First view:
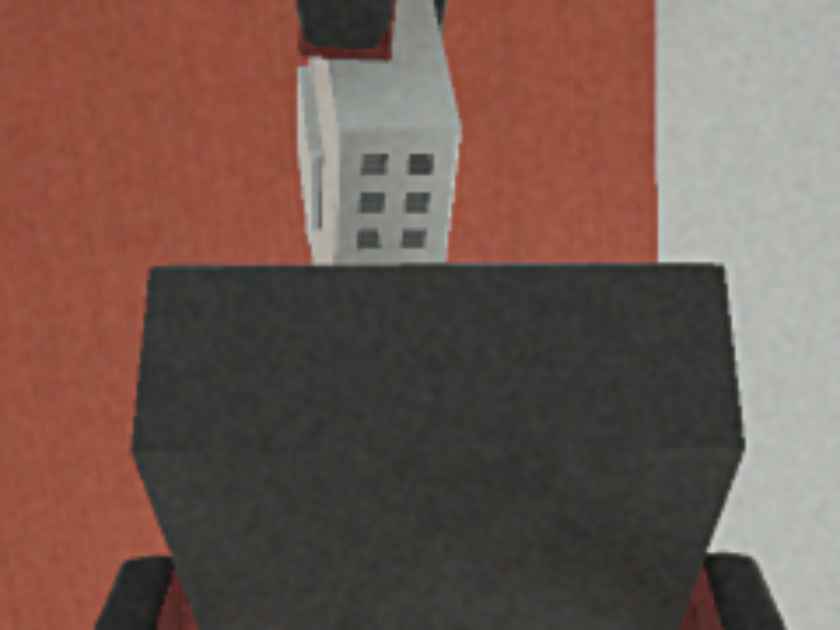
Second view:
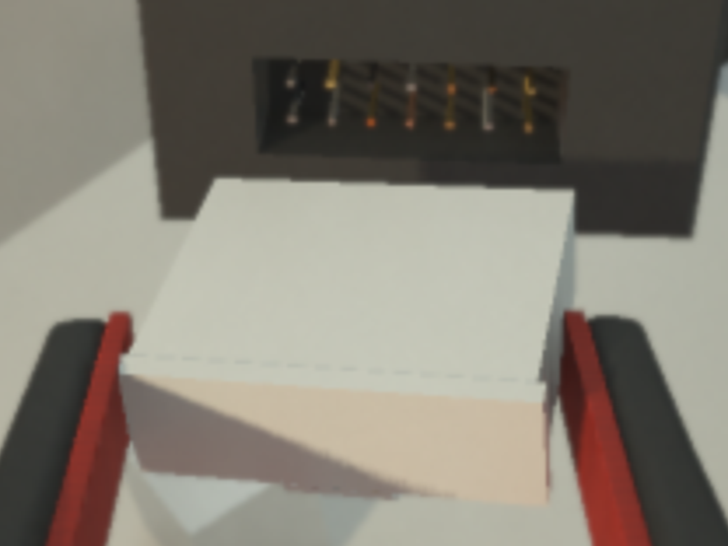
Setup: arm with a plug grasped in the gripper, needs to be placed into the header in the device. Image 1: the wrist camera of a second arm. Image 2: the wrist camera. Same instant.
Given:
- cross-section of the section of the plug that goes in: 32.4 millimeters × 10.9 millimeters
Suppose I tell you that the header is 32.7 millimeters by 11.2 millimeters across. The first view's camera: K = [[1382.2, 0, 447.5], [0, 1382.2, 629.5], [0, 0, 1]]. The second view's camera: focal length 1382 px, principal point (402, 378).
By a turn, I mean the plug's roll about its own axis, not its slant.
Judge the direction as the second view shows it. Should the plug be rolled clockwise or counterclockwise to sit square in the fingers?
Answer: clockwise

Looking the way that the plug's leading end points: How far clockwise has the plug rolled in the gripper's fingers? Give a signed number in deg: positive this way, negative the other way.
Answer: -7.4
